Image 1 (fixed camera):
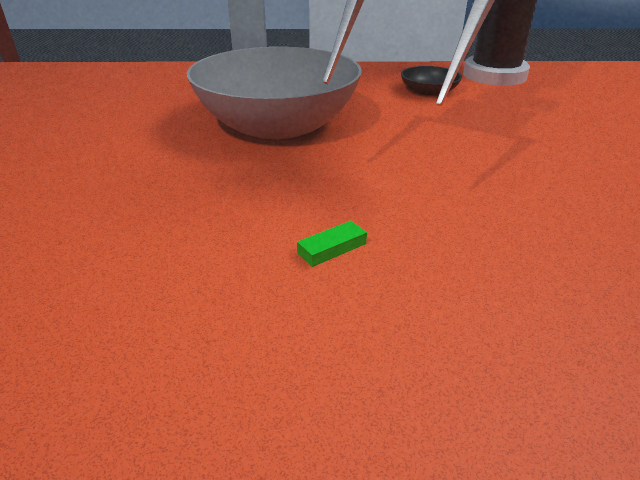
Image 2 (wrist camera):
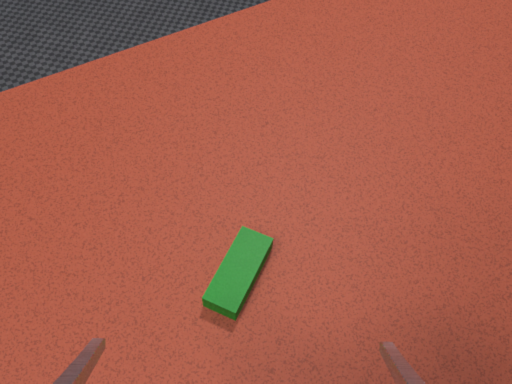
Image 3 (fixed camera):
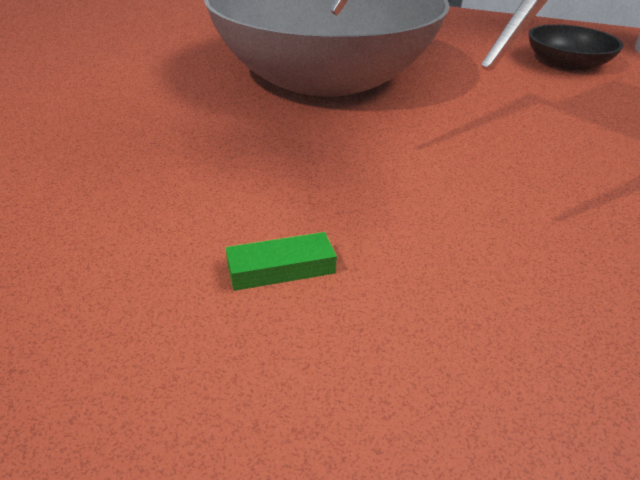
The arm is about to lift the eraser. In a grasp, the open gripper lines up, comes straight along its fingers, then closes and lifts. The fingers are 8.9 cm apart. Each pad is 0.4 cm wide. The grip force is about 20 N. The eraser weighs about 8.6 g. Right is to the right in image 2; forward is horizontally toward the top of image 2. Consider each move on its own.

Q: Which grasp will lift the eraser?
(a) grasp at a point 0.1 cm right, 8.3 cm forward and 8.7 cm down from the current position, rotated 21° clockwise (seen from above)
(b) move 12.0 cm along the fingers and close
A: (a)

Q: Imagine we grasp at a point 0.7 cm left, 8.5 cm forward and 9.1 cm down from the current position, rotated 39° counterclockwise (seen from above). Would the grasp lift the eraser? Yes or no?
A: No

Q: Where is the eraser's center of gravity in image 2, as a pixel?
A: (239, 271)

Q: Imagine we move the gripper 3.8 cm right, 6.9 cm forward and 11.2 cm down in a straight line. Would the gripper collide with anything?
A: Yes.

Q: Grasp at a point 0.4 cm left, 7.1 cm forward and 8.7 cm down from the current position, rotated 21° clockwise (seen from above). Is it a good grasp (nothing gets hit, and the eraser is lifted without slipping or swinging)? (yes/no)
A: yes

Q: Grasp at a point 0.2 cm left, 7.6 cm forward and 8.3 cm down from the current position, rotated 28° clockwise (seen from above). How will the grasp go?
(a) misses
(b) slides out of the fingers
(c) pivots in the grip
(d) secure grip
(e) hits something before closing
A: a

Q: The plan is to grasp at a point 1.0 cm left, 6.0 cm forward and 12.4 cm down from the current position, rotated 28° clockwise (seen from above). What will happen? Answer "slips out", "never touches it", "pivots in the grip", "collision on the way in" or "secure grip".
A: collision on the way in
